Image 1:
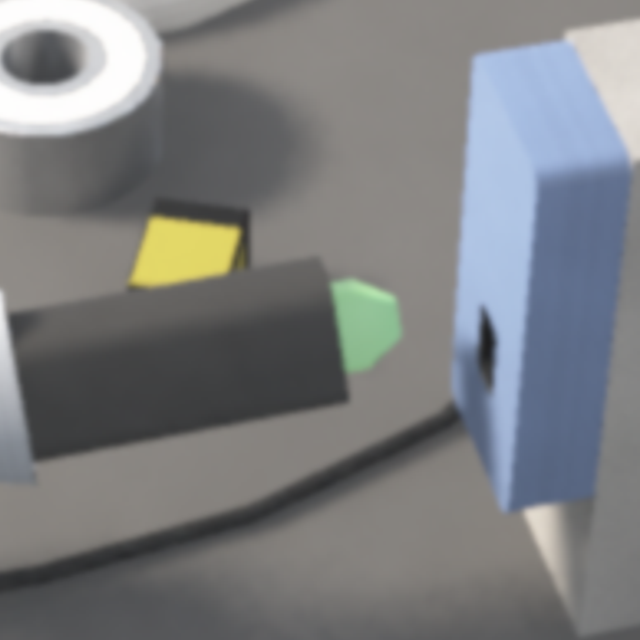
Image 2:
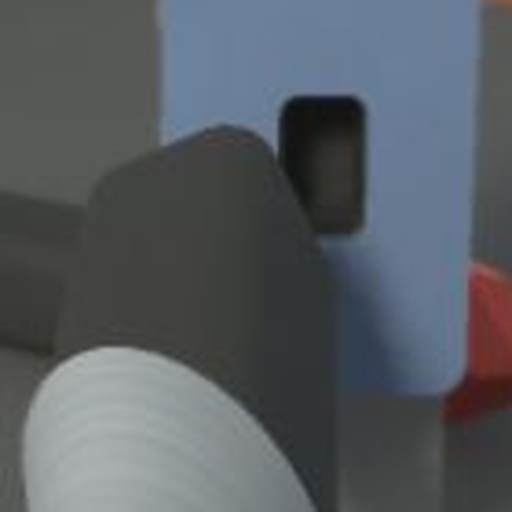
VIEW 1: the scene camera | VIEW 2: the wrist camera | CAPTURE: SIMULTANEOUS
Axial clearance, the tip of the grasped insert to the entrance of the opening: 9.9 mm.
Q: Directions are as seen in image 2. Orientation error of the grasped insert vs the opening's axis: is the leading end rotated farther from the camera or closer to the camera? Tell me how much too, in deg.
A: 5° closer
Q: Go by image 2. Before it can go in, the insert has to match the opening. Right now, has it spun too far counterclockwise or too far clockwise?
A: counterclockwise
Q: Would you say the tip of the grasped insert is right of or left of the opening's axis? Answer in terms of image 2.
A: Left
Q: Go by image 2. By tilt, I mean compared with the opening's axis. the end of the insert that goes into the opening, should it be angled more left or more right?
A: left
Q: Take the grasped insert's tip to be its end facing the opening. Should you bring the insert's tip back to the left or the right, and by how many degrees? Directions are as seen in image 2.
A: The left, 6°
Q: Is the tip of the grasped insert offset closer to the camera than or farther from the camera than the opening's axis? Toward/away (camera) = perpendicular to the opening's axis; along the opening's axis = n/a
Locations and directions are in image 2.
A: Closer
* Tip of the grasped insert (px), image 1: (397, 317)
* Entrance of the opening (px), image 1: (486, 350)
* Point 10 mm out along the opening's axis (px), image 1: (416, 362)
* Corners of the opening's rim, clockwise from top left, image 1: (481, 301), (497, 335), (492, 398), (477, 364)
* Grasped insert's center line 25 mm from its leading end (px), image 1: (217, 350)
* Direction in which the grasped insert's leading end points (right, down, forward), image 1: [0.98, -0.18, 0.10]
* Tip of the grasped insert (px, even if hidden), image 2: (218, 205)
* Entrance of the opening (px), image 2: (322, 168)
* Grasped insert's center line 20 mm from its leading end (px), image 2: (206, 313)
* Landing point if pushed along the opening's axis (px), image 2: (213, 170)
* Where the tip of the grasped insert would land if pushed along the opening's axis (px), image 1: (466, 304)
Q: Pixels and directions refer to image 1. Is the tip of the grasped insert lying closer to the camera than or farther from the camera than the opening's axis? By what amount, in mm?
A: 6 mm farther
